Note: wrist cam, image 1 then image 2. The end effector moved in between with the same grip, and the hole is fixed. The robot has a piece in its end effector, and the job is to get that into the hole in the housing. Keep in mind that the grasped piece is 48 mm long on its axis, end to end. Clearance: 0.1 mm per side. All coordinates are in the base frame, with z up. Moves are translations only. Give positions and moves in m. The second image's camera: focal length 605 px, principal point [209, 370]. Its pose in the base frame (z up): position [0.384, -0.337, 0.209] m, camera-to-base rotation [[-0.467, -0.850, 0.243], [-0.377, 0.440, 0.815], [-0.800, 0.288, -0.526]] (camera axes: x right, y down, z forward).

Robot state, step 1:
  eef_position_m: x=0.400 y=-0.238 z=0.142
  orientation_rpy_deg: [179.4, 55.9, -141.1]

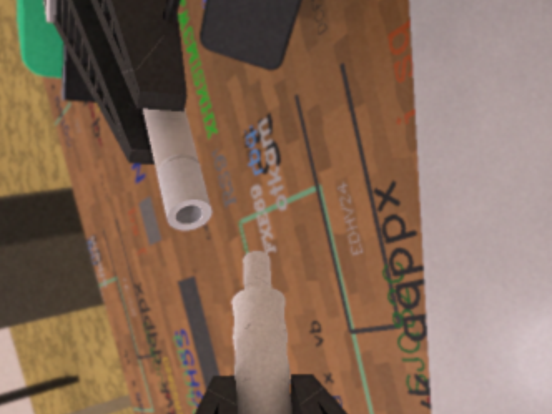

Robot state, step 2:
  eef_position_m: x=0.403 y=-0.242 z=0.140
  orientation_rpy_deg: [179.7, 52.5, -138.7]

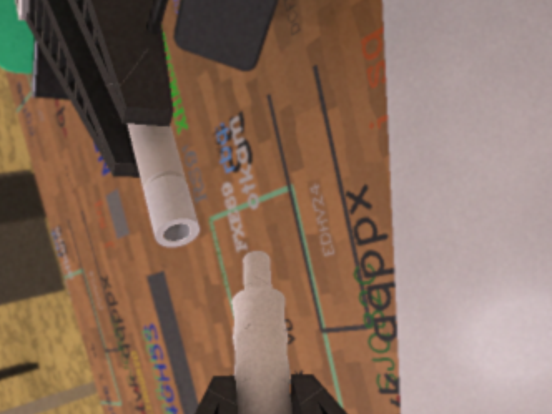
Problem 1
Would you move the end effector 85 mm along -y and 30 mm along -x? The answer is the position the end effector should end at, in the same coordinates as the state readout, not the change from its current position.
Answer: x=0.373 y=-0.327 z=0.140
